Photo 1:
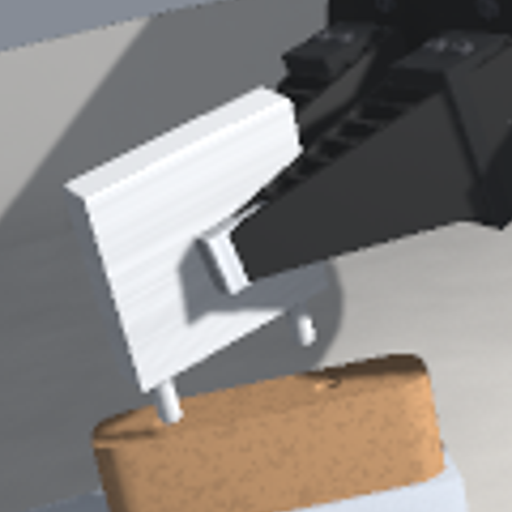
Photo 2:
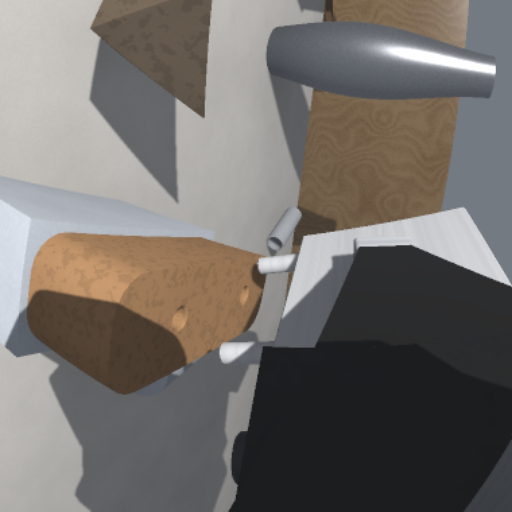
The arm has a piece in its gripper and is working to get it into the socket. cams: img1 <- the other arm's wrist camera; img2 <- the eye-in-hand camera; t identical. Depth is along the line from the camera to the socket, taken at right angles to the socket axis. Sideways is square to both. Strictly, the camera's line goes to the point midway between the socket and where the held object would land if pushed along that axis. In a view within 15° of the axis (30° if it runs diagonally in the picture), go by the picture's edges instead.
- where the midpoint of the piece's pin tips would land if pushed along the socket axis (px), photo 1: (244, 406)
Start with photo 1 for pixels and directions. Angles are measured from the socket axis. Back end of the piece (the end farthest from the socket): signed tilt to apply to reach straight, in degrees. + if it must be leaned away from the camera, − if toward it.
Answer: 20°
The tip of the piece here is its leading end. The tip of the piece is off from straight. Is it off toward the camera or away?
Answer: away
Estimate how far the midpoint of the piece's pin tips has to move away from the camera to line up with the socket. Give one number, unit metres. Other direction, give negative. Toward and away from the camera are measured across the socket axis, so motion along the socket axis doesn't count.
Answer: 0.0023
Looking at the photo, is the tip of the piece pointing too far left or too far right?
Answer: It's pointing too far right.
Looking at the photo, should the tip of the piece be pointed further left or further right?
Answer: It should be pointed further left.
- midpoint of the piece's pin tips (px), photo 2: (243, 303)
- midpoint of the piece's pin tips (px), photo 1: (238, 379)
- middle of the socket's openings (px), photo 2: (217, 305)
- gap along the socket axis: 0.0059 m
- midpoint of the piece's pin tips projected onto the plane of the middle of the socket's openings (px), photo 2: (220, 296)
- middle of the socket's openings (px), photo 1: (247, 402)
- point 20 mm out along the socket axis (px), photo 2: (299, 331)
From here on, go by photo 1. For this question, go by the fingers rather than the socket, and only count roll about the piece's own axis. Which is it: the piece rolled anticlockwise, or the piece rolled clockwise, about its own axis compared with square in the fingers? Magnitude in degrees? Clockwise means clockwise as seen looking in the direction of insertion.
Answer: 0°
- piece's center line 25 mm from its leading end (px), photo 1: (212, 277)
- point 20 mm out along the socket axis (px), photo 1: (226, 309)
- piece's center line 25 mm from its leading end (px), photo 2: (352, 293)
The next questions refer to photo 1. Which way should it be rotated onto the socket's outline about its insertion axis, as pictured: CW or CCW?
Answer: CW
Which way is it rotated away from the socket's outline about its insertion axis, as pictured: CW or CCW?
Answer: CCW
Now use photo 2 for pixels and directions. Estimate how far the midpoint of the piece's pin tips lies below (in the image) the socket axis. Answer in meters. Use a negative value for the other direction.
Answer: -0.0024
